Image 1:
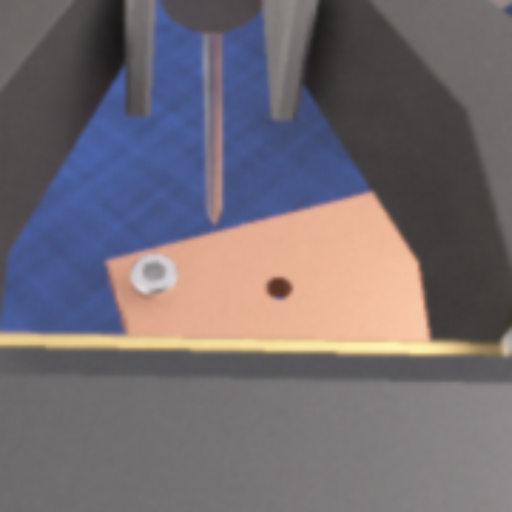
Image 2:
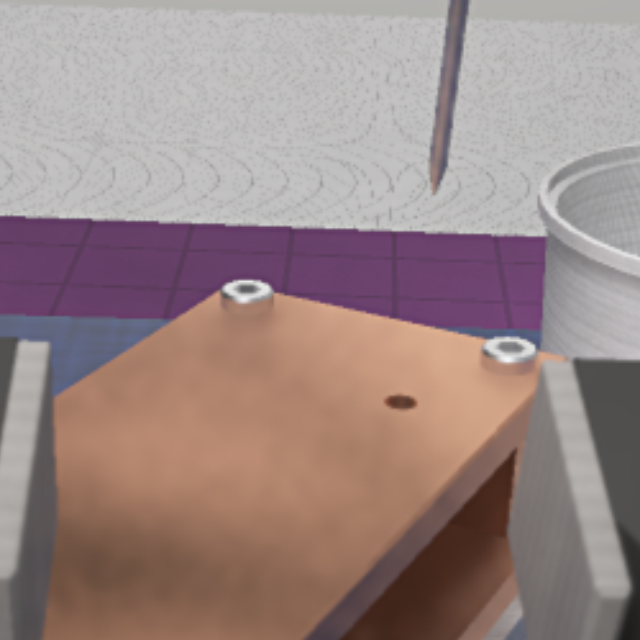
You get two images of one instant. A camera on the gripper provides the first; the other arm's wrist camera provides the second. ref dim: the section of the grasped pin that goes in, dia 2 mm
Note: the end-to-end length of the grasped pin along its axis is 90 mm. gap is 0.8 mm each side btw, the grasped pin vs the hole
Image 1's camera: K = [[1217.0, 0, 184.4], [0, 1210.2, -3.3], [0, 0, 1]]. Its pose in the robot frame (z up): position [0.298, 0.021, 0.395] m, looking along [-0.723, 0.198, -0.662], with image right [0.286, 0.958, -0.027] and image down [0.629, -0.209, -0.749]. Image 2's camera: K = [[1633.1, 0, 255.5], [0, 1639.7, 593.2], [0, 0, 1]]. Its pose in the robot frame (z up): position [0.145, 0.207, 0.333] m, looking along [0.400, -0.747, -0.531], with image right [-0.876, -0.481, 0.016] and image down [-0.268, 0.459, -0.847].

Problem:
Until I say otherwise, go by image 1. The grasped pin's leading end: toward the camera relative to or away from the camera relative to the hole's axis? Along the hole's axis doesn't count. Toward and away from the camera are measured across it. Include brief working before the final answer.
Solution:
Image 1: tip at (214, 223), hole at (279, 288)
Image 2: tip at (434, 194), hole at (400, 402)
Let g be the gap along the axis, d the offset away from image 1's camera, and s the offset to the right in image 1
s ≈ -8.4 mm
In image 1 it looks 7.2 mm out along the axis: 0.57 g + 0.82 d + 0.04 s = 7.2
In image 2 it looks 22.1 mm out along the axis: 0.9 g - 0.29 d - 0.32 s = 22.1
Solving: g = 20.0 mm, d = -4.7 mm
Final answer: Toward
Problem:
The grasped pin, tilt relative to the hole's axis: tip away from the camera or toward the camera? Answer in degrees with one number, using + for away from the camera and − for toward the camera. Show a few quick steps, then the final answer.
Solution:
If it were straight, the grasped pin would be seen about 38° from end-on
It's seen about 42° from end-on
Its rear end leans 42 - 38 = 4° away from the camera, so its tip points toward the camera
Final answer: -4
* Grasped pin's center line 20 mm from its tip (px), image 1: (213, 101)
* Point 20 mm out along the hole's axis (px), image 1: (283, 193)
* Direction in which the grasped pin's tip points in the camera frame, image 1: [0.02, 0.79, 0.61]
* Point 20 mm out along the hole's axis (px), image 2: (413, 223)
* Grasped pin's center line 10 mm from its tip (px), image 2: (446, 102)
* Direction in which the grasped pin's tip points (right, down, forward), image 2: [-0.06, 0.82, 0.58]
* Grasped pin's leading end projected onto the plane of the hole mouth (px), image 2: (421, 367)
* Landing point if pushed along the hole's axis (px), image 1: (215, 317)
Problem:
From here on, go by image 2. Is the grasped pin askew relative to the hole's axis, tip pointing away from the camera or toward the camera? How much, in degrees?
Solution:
3 degrees away
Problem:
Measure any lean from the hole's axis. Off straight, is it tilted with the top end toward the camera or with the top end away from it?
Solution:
Top toward
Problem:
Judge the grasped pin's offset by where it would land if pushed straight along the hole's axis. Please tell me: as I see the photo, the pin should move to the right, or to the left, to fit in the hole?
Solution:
To the left
